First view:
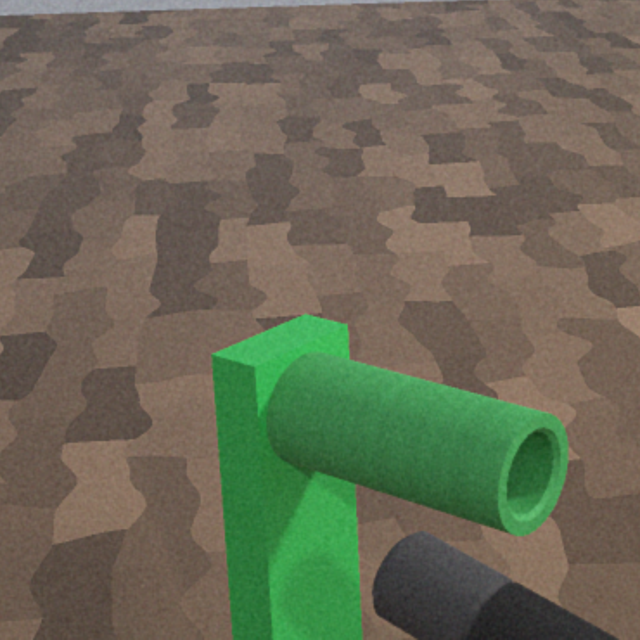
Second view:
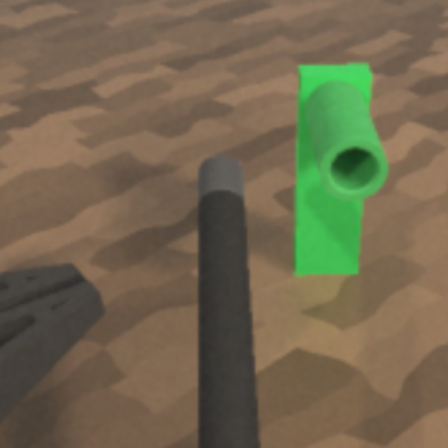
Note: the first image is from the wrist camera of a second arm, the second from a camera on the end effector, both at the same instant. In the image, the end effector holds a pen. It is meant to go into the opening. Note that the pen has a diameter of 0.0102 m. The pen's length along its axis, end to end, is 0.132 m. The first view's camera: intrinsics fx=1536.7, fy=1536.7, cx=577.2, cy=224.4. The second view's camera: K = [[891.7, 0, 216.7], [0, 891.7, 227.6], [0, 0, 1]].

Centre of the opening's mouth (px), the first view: (534, 474)
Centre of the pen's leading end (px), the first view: (396, 570)
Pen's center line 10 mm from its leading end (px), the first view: (470, 612)
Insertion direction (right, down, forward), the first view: [-0.84, -0.16, 0.52]
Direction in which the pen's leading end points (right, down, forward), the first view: [-0.83, -0.35, 0.43]
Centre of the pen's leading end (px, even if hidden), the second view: (220, 170)
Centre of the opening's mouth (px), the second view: (353, 170)
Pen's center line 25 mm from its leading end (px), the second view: (222, 244)
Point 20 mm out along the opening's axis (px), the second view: (366, 212)
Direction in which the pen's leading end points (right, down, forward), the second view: [-0.02, -0.67, 0.75]
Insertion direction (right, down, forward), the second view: [0.00, -0.50, 0.87]
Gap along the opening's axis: 3 mm
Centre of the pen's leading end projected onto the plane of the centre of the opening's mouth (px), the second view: (220, 164)
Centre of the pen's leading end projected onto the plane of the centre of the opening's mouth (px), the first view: (375, 562)
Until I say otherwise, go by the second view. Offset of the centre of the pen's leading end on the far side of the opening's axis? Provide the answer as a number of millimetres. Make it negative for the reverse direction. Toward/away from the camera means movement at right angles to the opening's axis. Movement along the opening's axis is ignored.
-7
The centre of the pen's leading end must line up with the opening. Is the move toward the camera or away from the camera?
Away
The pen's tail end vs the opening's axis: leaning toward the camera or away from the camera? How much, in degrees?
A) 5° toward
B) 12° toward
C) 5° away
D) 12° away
D
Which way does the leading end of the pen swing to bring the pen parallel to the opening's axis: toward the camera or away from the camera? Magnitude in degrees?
Away, 12°
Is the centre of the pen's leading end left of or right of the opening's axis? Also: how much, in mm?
Left, 30 mm
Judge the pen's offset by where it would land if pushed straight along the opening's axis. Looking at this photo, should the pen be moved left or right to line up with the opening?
It should be moved right.
